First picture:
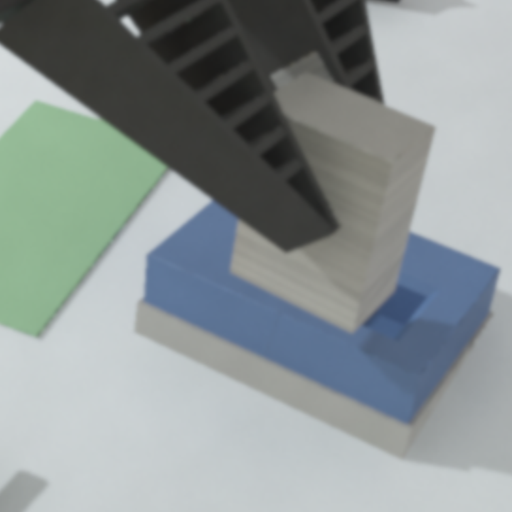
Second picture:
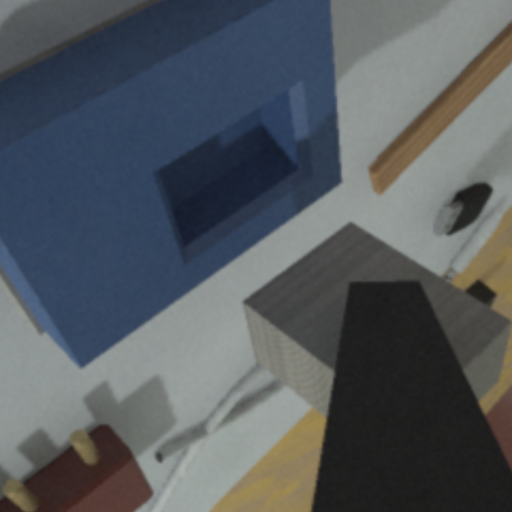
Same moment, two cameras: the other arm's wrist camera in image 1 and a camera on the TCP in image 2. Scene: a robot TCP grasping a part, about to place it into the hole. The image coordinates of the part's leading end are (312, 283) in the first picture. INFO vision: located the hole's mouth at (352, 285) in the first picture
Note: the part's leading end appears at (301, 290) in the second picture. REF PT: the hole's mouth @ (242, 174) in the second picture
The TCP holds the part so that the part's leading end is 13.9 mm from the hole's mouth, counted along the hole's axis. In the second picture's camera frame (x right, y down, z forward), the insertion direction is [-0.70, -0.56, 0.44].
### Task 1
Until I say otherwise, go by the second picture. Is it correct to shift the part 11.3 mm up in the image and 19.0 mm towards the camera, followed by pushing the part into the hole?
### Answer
Not yet. Turn the part 2 deg counterclockwise, as seen from its tail end. Then make that move, and push it straight in.
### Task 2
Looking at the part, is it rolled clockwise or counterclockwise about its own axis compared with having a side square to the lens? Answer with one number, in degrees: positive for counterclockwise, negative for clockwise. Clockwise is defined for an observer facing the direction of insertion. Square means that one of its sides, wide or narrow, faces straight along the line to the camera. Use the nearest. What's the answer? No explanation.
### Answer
-30
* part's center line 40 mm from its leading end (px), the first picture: (347, 114)
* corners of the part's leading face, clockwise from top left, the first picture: (229, 273), (276, 236), (393, 292), (352, 334)
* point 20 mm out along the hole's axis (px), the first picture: (366, 212)
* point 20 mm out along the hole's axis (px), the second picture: (315, 225)
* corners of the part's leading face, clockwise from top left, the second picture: (241, 300), (349, 220), (352, 282), (254, 359)
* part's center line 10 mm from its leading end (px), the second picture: (336, 315)
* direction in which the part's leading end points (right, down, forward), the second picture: [-0.72, -0.53, 0.46]
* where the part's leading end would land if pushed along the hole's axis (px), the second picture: (257, 256)
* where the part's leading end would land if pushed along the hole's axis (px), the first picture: (303, 334)
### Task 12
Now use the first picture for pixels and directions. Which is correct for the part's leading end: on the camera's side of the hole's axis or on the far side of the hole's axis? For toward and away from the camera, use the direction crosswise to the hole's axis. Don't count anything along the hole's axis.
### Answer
camera's side
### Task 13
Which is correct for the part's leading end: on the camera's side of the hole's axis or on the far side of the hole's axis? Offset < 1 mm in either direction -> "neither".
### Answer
camera's side
